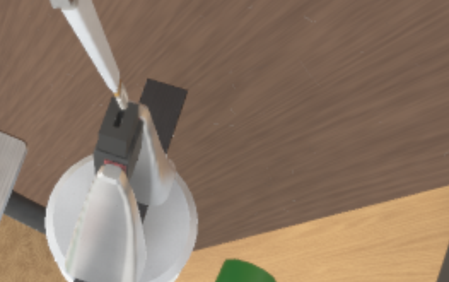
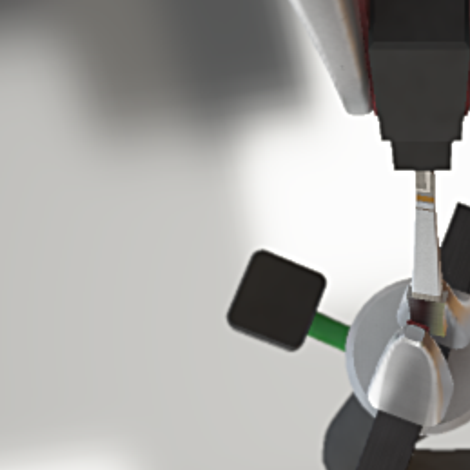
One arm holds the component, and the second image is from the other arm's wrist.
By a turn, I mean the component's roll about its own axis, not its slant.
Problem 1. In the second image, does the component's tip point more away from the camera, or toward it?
Toward
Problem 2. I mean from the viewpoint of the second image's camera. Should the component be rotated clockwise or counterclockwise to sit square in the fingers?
Clockwise
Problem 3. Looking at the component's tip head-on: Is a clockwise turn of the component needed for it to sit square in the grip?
Yes
